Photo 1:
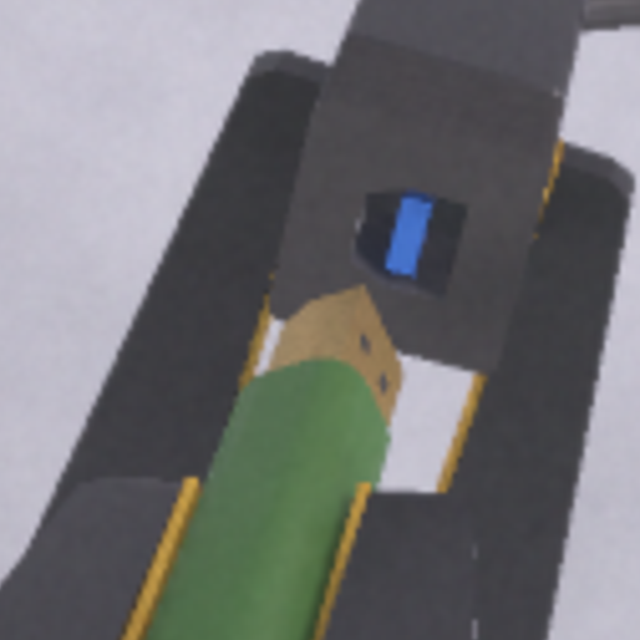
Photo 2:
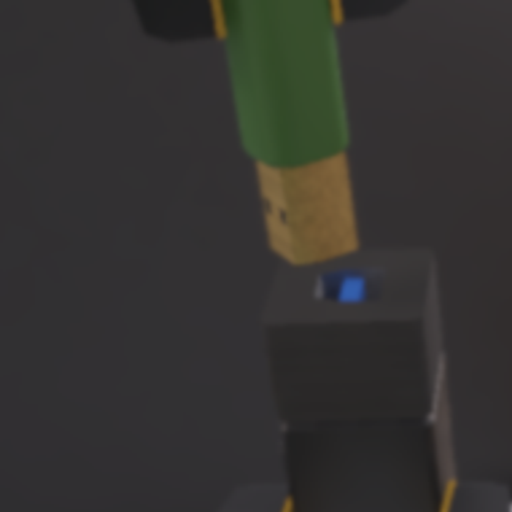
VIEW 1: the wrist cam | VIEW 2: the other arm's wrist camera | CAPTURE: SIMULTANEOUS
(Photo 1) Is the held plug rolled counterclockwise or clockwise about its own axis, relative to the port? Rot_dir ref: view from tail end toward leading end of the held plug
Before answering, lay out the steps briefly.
Across its leading end, its midline runs from (298, 354) to (385, 327)
Matched to the port, that would run from (295, 328) to (388, 353)
So it's rolled about 36° counterclockwise
Final answer: Counterclockwise

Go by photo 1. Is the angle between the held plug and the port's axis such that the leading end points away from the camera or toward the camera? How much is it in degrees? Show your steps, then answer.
Leading end at (341, 341)
30 mm back along its center line: (271, 550)
If it were straight, that would be at (276, 539)
The difference has a component of 12.6 px away from the camera
At about 12.54 px/mm, that's 12.6 / 12.54 = 1.0 mm
Its tail end leans asin(1.0 / 30) = 2° that way, so its leading end points toward the camera
Final answer: Toward, 2 degrees

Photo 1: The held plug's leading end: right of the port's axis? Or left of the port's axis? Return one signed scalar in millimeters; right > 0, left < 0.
-2.4

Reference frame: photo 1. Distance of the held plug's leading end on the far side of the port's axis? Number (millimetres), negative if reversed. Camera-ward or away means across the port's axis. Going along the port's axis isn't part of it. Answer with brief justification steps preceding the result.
Photo 1: leading end at (341, 341), port at (406, 240)
Photo 2: leading end at (312, 248), port at (350, 284)
Let g be the gap along the axis, d the offset away from photo 1's camera, and s the offset to the right in photo 1
s ≈ -2.4 mm
In photo 1 it looks 8.8 mm out along the axis: 0.44 g + 0.9 d + 0.01 s = 8.8
In photo 2 it looks 4.5 mm out along the axis: 0.9 g - 0.42 d - 0.09 s = 4.5
Solving: g = 7.6 mm, d = 6.1 mm
Final answer: +6.1

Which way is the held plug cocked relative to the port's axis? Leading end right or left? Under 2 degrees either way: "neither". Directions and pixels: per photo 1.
neither

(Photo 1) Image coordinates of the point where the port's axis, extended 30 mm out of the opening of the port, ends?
(351, 422)

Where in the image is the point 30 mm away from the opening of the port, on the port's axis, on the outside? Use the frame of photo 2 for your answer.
(318, 34)

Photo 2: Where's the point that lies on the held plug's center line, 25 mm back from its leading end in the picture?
(278, 31)

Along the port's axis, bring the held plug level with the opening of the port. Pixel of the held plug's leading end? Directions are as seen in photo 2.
(320, 308)

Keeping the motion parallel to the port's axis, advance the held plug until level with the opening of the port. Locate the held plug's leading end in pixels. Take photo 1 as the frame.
(355, 298)
